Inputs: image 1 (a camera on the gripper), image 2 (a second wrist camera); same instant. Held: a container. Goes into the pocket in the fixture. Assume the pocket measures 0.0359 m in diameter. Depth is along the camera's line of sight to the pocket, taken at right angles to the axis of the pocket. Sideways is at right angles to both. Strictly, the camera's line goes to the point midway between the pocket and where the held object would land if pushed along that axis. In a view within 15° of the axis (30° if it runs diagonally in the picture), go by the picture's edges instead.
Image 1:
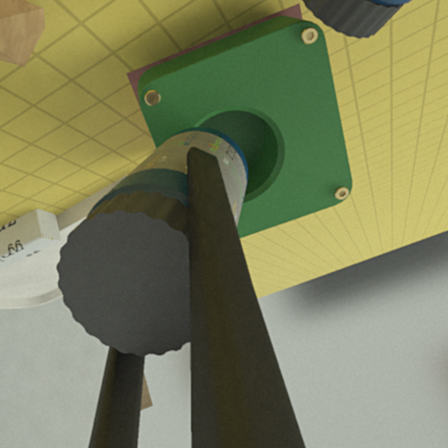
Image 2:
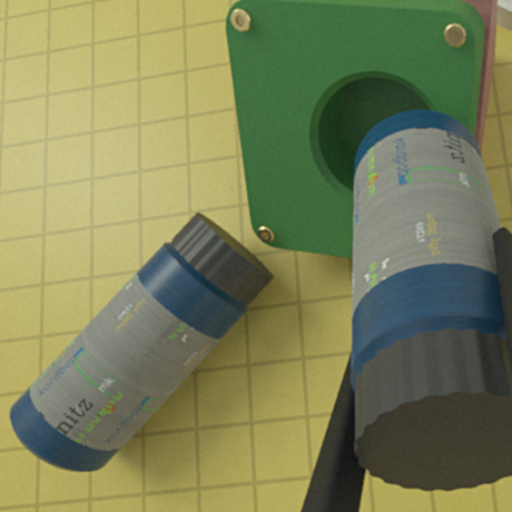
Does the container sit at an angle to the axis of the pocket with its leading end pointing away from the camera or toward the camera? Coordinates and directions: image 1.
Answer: Away

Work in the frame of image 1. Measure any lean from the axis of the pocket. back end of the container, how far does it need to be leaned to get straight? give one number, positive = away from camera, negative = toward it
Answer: +14.4°
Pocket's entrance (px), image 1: (232, 158)
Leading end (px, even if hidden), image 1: (201, 171)
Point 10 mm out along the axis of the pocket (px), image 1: (238, 168)
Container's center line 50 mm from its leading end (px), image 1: (170, 222)
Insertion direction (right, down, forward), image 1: [-0.05, -0.44, 0.89]
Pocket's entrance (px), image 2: (376, 144)
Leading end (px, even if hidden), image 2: (417, 164)
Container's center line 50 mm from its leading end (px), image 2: (434, 298)
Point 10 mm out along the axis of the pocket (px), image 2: (367, 156)
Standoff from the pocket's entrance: 6 mm
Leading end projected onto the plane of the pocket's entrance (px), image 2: (421, 156)
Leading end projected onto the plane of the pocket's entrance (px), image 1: (198, 165)

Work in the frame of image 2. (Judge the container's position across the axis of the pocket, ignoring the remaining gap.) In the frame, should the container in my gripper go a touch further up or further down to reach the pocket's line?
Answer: up

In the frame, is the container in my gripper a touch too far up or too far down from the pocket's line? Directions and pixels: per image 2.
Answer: down

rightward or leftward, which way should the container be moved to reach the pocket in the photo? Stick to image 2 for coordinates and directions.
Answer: leftward

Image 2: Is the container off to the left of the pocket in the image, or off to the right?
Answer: It's off to the right.
